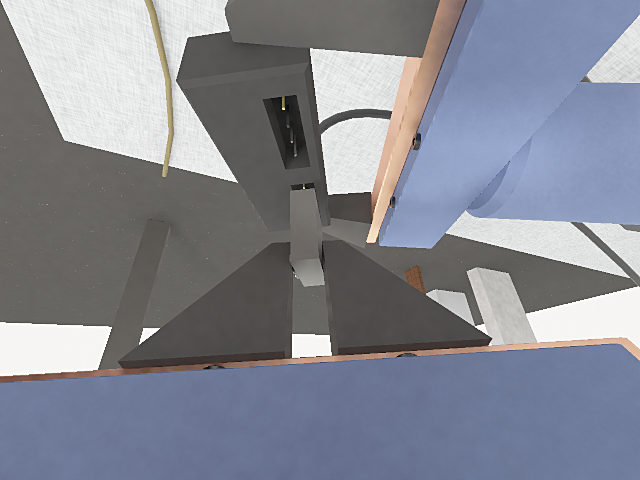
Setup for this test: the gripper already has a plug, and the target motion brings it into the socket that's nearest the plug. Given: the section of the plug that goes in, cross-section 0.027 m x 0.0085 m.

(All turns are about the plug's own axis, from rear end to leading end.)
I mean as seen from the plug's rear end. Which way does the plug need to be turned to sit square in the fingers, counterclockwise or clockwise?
clockwise
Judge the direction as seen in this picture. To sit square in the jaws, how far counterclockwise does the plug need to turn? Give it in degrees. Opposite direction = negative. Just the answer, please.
-7
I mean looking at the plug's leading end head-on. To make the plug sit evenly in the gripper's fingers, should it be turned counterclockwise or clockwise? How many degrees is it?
7° counterclockwise
